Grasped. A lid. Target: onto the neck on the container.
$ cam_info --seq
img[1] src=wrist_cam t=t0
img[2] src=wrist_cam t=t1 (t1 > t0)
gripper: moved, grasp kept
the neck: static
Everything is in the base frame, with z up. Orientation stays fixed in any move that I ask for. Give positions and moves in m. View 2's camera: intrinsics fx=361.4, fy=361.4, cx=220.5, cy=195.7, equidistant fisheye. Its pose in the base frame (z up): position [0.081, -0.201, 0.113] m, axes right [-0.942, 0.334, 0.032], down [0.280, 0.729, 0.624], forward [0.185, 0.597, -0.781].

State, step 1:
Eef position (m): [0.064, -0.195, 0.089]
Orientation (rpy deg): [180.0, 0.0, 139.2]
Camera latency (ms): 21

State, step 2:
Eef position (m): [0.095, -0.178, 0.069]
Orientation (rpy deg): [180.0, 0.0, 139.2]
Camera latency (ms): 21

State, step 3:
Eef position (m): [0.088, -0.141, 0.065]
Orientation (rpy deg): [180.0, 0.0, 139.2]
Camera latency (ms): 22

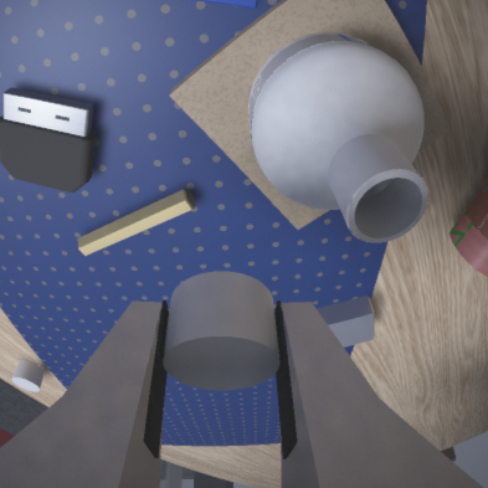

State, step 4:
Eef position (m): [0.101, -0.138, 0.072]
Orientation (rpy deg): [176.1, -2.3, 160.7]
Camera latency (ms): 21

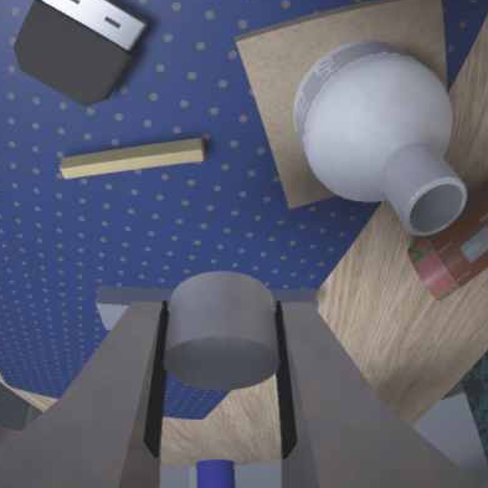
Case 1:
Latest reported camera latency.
21 ms
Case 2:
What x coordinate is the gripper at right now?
0.101
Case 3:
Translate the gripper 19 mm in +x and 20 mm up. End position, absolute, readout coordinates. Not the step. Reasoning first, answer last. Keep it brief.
Now at [0.101, -0.138, 0.072]
Move by [0.019, 0.000, 0.020]
x: 0.101 + 0.019 = 0.120
y: -0.138 + 0.000 = -0.138
z: 0.072 + 0.020 = 0.092
Answer: [0.120, -0.138, 0.092]
